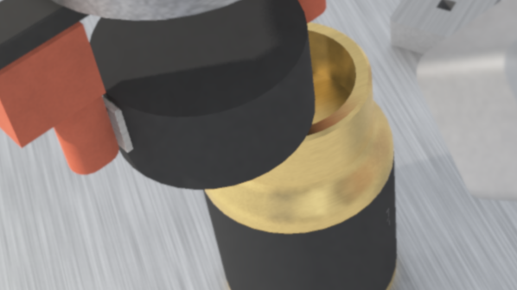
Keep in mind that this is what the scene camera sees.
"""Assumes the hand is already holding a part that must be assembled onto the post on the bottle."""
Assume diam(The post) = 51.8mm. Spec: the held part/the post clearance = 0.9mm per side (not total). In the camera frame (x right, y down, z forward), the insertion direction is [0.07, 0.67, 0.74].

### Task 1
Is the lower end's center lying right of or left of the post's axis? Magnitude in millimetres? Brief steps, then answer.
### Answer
Lower end at [214, 110], post at [285, 77]
Gap along the axis ≈ 8.2 mm
Pushed straight on, it lands at [218, 129]
Its miss has a component of 74.8 px left
Scale that way ≈ 3.43 px/mm
Offset = 74.8 / 3.43 = 21.8 mm
Final answer: Left, 21.8 mm
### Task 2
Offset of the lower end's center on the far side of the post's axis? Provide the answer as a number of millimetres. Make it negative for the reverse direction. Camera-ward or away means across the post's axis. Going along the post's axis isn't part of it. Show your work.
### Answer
Lower end at [214, 110], post at [285, 77]
Gap along the axis ≈ 8.2 mm
Pushed straight on, it lands at [218, 129]
Its miss has a component of 40.3 px towards the camera
Scale that way ≈ 2.46 px/mm
Offset = 40.3 / 2.46 = 16.4 mm
Final answer: -16.4
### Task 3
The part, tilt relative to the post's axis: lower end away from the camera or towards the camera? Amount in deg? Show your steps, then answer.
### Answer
If it were straight, the part would be seen about 44° from end-on
It's seen about 44° from end-on
Its top leans 44 - 44 = 0°
Final answer: 0°
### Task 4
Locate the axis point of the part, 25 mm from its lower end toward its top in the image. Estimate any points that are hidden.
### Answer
[200, 45]
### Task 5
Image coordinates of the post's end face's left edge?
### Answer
[202, 91]
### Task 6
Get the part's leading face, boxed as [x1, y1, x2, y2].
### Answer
[113, 41, 315, 190]
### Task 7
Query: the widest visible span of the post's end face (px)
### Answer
166 px
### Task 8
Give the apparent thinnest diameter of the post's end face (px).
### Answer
117 px
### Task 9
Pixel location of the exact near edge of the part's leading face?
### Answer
[225, 188]
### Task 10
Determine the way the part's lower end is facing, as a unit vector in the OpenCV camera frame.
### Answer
[0.07, 0.67, 0.74]
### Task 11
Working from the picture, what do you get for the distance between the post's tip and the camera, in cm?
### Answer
29.7 cm
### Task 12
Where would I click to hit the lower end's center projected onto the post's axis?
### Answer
[282, 57]
